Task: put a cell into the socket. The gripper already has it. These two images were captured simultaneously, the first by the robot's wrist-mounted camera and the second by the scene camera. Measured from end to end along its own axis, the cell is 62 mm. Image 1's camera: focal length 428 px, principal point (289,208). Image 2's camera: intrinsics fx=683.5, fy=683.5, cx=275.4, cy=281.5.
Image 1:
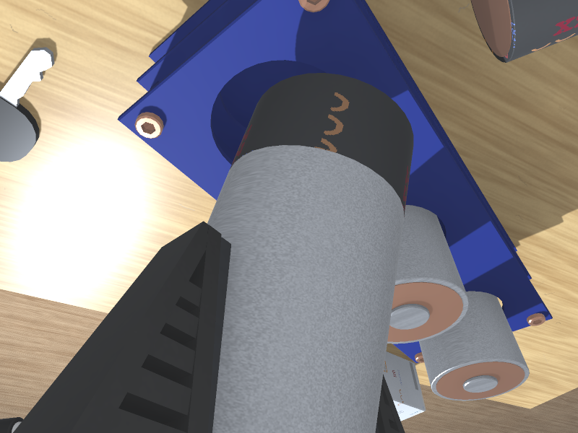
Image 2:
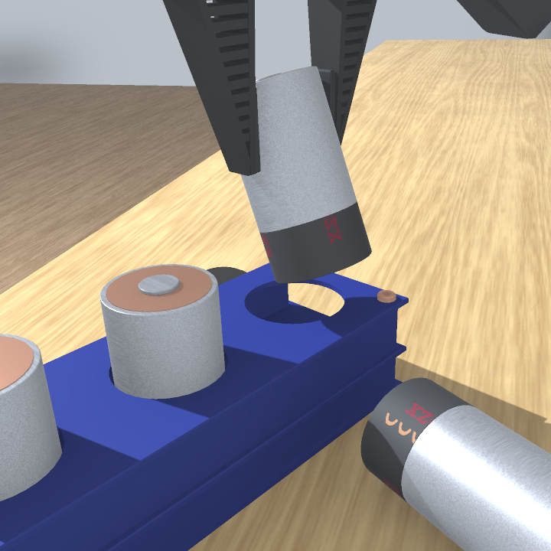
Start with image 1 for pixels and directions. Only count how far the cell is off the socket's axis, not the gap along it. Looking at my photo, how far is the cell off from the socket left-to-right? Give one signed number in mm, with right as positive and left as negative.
+11 mm

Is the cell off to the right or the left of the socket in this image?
The right

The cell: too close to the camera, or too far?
Too close

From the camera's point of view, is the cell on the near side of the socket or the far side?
The near side.

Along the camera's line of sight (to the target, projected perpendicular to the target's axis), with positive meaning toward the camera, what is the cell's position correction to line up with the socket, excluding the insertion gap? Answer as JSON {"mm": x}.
{"mm": -7}

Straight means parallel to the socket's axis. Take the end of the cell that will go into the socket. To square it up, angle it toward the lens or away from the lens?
Away from the lens

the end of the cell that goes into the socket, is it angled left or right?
right

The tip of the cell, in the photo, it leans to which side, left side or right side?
right
